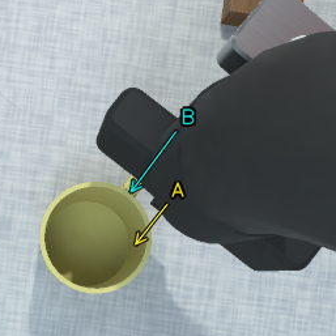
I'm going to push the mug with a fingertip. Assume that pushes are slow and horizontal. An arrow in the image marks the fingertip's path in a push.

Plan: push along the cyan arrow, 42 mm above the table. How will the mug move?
It slides along with almost no turn.
